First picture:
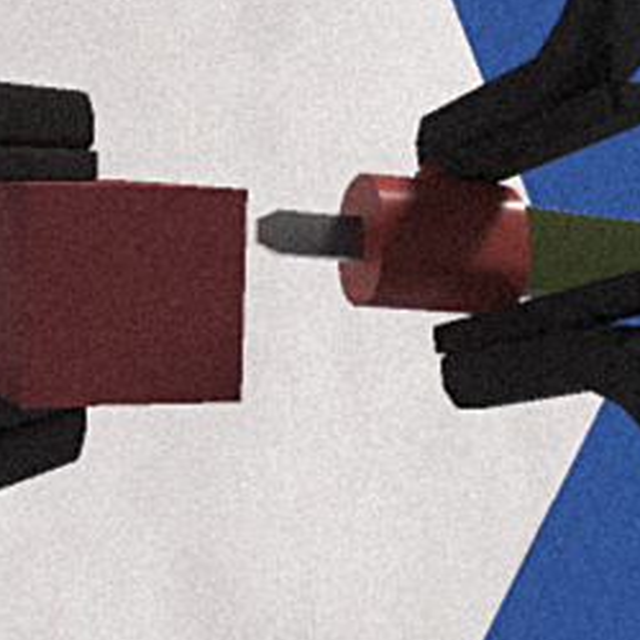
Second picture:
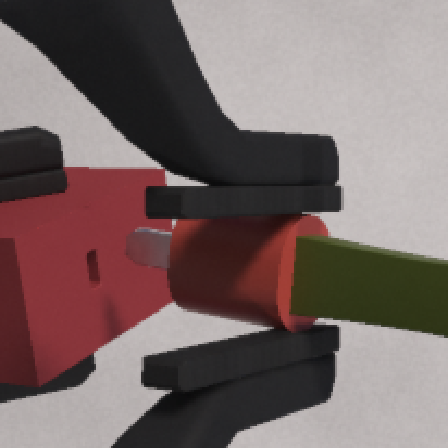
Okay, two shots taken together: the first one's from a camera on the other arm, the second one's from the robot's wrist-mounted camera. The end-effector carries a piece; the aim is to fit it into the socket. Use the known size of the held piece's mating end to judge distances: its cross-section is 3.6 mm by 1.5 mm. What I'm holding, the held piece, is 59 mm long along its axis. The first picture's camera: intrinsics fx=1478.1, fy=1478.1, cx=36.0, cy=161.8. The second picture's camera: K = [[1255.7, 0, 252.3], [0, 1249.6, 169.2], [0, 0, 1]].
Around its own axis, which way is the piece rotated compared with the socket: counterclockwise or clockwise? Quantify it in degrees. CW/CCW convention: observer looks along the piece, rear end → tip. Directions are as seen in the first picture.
Clockwise, 15°
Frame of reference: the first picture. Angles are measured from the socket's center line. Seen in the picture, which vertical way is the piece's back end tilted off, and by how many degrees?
Down, 4°
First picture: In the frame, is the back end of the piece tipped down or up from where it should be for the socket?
down
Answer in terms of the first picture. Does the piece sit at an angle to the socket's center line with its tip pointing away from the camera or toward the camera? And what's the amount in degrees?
Away, 6°
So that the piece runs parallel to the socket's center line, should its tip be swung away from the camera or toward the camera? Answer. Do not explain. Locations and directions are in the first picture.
Toward
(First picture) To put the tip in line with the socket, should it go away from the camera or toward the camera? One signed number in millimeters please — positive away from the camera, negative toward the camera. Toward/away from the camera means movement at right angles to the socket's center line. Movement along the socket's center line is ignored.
1.2
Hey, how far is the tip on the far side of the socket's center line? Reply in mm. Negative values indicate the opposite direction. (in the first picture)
-1.2
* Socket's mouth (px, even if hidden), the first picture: [185, 272]
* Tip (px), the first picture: [256, 231]
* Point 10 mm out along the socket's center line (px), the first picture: [303, 272]
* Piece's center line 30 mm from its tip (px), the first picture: [609, 259]
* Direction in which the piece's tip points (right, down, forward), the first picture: [-0.98, -0.08, -0.19]
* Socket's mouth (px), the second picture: [94, 269]
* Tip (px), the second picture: [128, 244]
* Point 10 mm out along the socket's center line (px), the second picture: [177, 274]
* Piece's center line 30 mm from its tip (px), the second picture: [401, 290]
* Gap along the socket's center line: 5.4 mm
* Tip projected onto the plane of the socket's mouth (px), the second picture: [83, 241]
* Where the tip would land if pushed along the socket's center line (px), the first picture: [191, 230]
